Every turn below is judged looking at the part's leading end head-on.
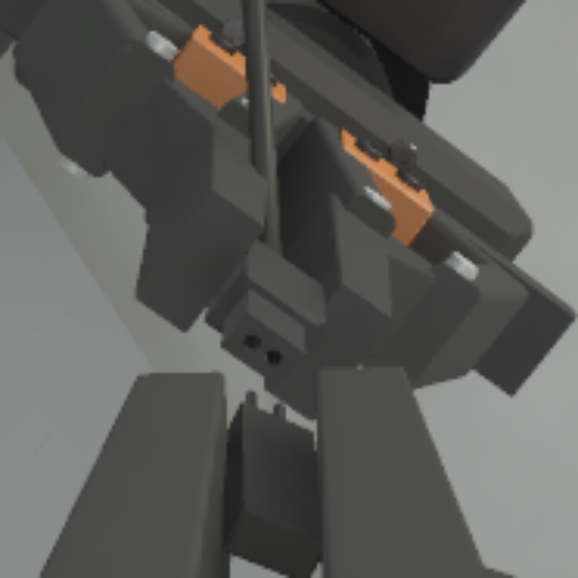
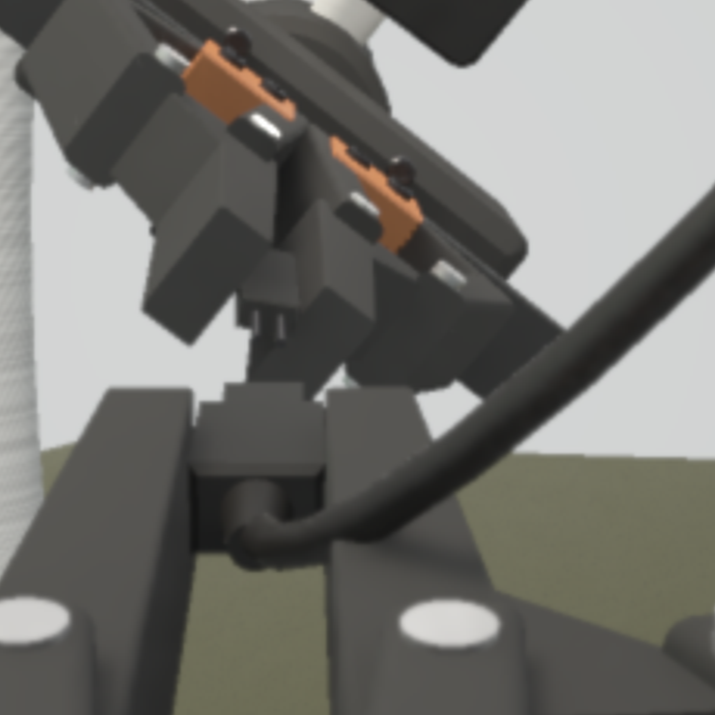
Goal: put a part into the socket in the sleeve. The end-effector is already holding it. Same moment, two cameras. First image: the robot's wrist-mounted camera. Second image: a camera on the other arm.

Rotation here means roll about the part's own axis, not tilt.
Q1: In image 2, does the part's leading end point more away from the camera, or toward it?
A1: toward
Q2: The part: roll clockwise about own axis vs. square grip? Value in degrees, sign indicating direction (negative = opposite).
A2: -27
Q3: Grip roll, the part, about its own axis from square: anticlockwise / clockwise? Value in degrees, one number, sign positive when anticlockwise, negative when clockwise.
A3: 27
